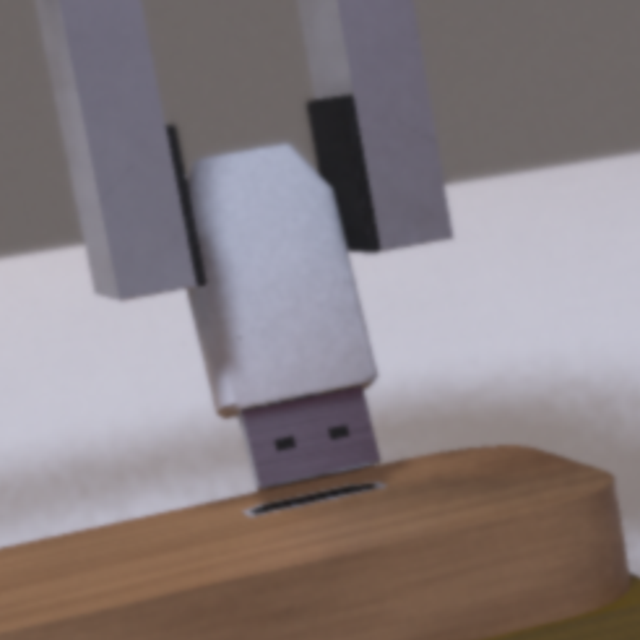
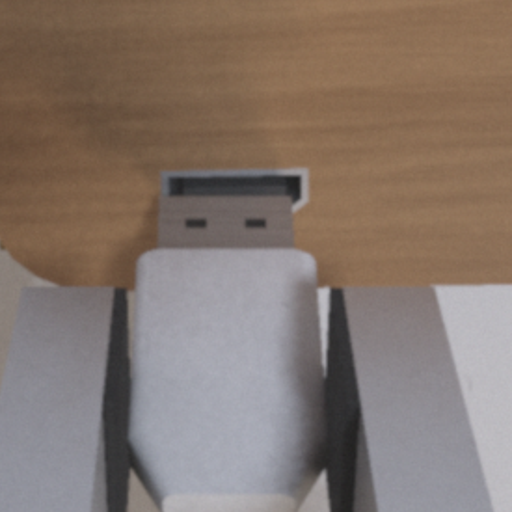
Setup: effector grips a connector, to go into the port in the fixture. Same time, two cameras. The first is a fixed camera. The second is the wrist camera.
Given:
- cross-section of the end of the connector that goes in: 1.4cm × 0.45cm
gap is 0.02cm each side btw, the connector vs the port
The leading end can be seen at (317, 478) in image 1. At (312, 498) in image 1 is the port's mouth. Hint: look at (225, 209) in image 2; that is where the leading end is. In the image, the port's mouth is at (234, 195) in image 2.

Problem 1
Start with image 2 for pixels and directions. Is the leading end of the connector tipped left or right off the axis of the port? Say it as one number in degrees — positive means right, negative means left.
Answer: 1
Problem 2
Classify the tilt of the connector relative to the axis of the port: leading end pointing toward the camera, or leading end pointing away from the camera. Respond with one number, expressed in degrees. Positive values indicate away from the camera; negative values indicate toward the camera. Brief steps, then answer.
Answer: If it were straight, the connector would be seen about 29° from end-on
It's seen about 45° from end-on
Its back end leans 45 - 29 = 16° away from the camera, so its leading end points toward the camera
Final answer: -16
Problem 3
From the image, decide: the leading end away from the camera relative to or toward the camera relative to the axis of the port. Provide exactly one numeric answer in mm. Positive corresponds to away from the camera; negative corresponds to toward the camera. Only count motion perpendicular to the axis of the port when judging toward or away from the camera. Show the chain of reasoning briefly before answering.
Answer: Image 2: leading end at (225, 209), port at (234, 195)
Image 1: leading end at (317, 478), port at (312, 498)
Let g be the gap along the axis, d the offset away from image 2's camera, and s the offset to the right in image 2
s ≈ -1.1 mm
In image 2 it looks 1.4 mm out along the axis: 0.48 g + 0.88 d + 0.01 s = 1.4
In image 1 it looks 2.1 mm out along the axis: 0.98 g + 0.17 d - 0.04 s = 2.1
Solving: g = 2.0 mm, d = 0.5 mm
Final answer: 0.5
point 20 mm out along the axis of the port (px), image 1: (280, 321)
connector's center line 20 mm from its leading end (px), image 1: (275, 304)
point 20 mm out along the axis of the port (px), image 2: (238, 296)
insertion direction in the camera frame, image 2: [0.00, -0.46, 0.89]
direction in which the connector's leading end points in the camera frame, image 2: [0.00, -0.69, 0.73]
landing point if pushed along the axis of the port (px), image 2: (225, 200)
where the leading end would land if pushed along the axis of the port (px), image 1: (320, 495)
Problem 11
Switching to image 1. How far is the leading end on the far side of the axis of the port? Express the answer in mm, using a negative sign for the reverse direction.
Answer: 0.8
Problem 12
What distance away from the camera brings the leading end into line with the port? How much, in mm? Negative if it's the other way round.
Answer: -0.8
